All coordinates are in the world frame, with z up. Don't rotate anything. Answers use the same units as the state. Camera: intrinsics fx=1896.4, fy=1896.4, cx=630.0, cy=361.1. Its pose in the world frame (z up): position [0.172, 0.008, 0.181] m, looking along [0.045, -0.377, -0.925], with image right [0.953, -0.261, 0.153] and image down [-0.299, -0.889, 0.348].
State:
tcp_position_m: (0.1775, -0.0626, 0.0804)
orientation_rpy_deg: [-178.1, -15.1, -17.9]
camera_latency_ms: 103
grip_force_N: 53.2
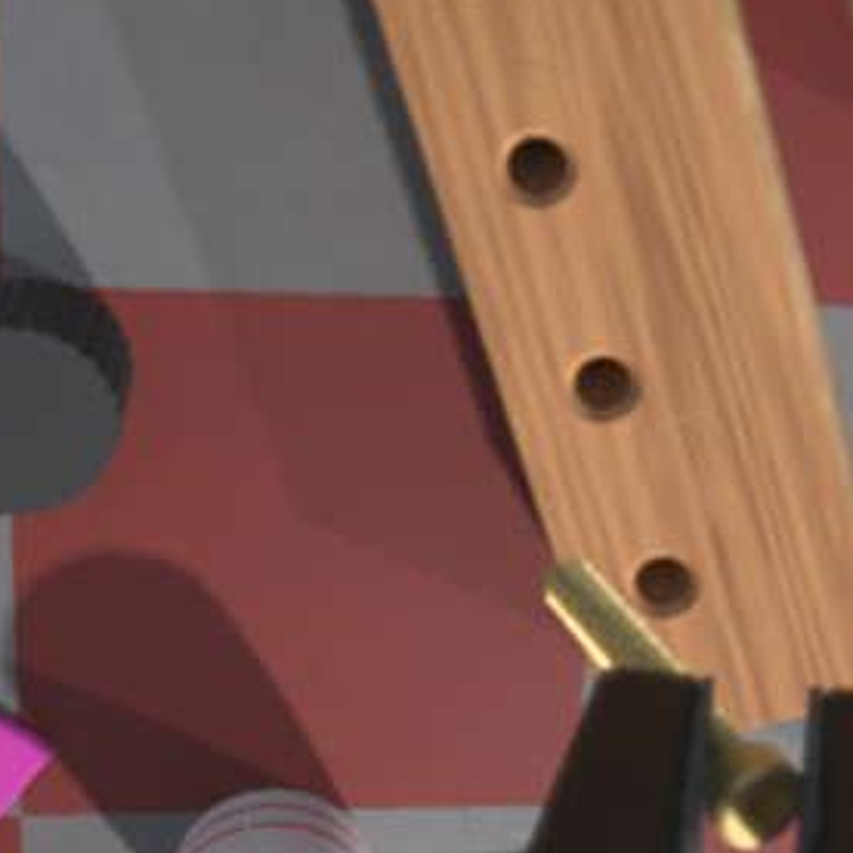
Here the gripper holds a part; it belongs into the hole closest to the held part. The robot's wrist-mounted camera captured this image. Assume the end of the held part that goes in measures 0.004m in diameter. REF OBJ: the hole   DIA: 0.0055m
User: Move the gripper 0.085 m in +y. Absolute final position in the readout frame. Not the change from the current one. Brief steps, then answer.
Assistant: Now at (0.1775, -0.0626, 0.0804)
Move by (0.0000, 0.0850, 0.0000)
x: 0.1775 + 0.0000 = 0.1775
y: -0.0626 + 0.0850 = 0.0224
z: 0.0804 + 0.0000 = 0.0804
Answer: (0.1775, 0.0224, 0.0804)
